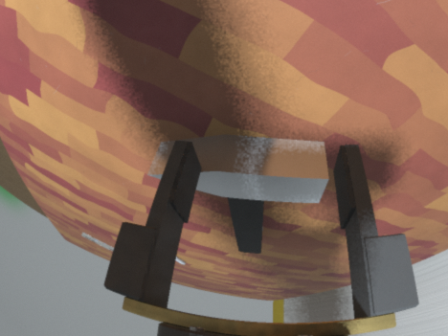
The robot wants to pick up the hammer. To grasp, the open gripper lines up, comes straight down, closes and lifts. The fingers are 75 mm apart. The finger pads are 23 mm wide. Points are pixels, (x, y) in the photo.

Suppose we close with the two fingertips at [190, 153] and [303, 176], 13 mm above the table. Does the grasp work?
No
